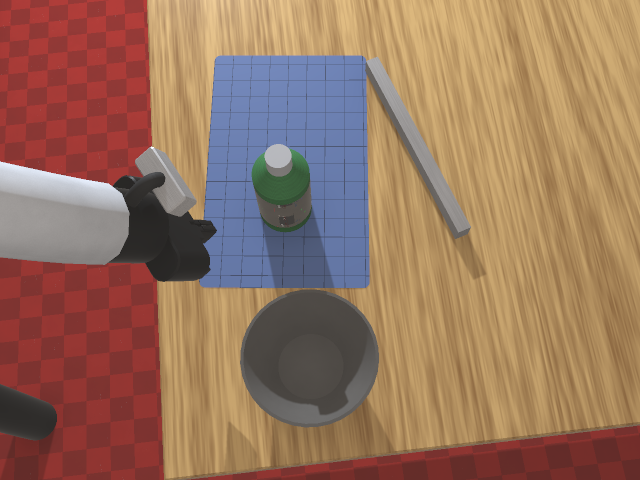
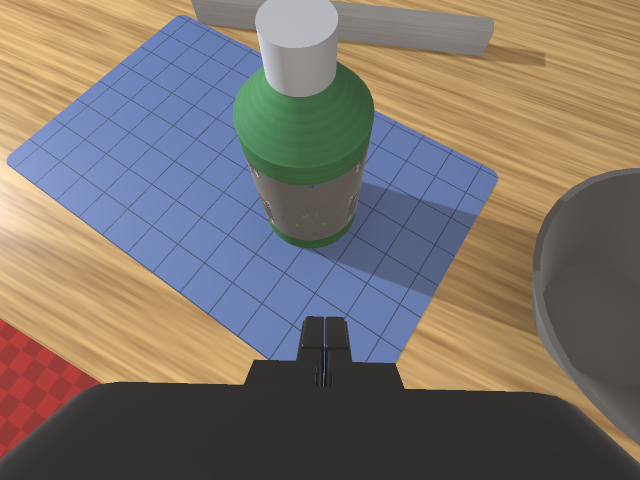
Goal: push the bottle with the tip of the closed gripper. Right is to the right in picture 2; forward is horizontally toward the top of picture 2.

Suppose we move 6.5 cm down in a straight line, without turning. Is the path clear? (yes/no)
yes
